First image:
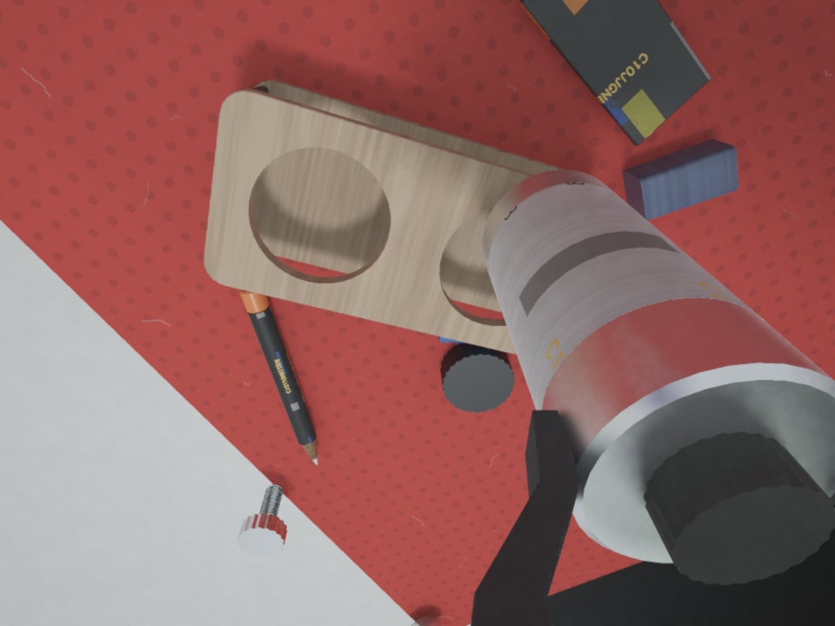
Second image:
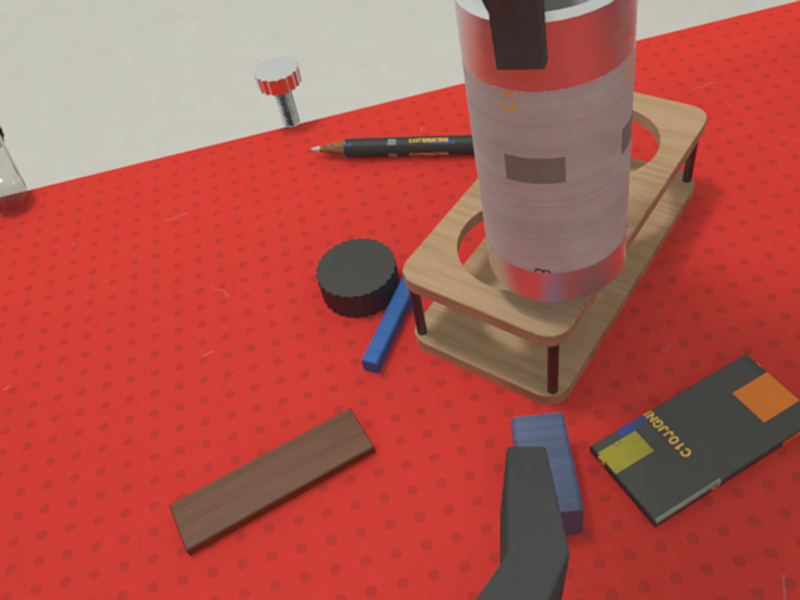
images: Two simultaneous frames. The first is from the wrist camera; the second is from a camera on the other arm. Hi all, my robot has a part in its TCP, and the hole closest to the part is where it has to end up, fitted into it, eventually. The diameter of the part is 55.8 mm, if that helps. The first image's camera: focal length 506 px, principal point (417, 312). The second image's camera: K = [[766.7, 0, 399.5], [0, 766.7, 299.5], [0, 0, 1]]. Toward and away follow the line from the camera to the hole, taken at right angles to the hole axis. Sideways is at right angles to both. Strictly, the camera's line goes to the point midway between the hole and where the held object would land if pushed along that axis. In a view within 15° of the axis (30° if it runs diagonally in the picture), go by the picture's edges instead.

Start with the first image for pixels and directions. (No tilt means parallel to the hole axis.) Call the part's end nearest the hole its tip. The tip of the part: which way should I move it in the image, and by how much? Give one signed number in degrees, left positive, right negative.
2°

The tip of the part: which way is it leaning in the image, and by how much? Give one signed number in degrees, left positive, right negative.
-2°

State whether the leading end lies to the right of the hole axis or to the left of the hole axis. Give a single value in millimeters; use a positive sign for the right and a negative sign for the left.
22.5

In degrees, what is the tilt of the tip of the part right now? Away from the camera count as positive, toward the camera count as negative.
-2°

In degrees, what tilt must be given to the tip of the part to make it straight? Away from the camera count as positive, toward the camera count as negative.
+2°

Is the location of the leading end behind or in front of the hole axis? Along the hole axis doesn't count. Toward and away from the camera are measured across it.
in front

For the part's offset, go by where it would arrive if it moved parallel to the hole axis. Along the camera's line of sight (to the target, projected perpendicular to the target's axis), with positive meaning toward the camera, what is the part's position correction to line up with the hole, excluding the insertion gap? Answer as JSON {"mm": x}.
{"mm": -7.0}
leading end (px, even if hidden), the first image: (550, 237)
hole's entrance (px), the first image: (505, 269)
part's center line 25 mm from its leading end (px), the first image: (568, 264)
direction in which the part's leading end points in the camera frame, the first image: [-0.04, -0.52, 0.85]
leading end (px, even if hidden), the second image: (556, 254)
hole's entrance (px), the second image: (521, 242)
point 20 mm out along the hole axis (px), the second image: (519, 209)
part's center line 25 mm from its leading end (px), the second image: (554, 210)
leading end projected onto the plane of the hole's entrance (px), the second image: (556, 272)
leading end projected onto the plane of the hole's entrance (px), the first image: (543, 228)
